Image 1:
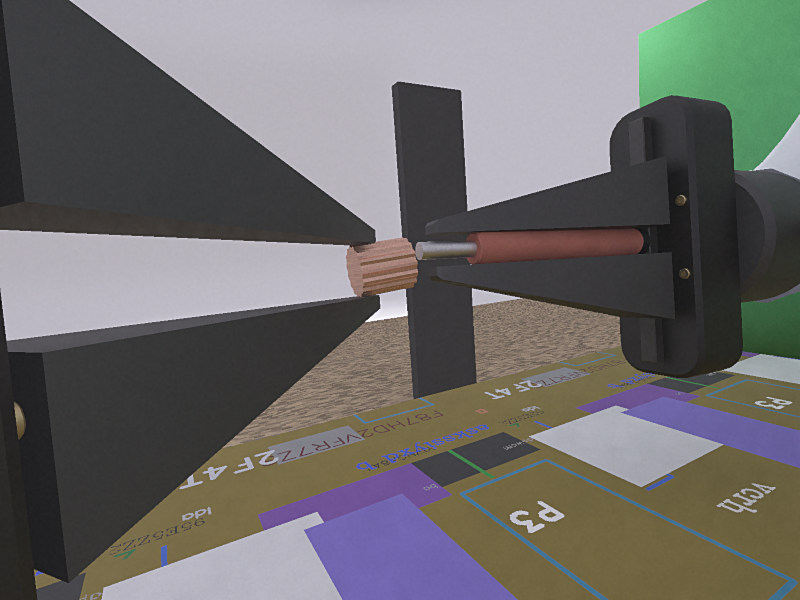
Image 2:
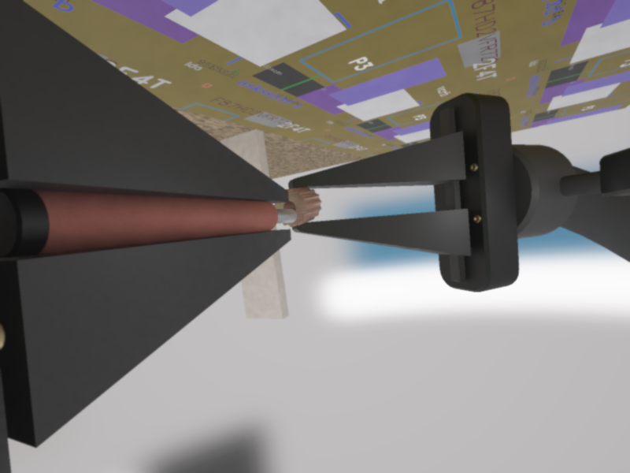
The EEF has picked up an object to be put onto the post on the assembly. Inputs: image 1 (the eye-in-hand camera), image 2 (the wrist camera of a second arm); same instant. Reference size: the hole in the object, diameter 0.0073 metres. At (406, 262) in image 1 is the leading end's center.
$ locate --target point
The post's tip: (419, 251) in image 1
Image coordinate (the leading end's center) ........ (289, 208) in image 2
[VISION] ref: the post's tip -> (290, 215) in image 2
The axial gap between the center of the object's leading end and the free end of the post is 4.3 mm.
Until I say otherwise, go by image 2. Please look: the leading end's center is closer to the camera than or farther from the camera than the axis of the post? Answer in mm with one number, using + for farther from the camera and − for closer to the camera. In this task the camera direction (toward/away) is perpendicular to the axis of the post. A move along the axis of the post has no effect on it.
2.9
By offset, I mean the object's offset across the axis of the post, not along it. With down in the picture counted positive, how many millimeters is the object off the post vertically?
-3.9 mm
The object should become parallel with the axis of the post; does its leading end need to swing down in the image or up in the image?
Up
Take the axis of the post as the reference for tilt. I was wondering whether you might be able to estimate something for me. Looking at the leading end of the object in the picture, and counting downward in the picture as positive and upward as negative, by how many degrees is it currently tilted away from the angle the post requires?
+6°
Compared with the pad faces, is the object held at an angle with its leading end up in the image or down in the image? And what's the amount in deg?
6 degrees down
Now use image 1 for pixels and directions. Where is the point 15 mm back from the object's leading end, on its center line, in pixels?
(370, 269)
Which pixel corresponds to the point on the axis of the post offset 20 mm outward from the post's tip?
(370, 253)
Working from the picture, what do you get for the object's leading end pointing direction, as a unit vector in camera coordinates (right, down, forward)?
[0.91, -0.19, 0.36]
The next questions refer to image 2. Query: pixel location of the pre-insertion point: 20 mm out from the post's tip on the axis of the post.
(307, 215)
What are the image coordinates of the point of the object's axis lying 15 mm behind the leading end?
(301, 205)
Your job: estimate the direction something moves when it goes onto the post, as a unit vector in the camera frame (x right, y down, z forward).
[-0.40, 0.07, -0.92]
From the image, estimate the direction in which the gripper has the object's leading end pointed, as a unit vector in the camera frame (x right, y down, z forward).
[-0.37, 0.18, -0.91]
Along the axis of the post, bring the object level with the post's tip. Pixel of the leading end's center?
(285, 208)
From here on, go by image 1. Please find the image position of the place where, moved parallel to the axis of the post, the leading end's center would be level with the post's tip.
(416, 262)
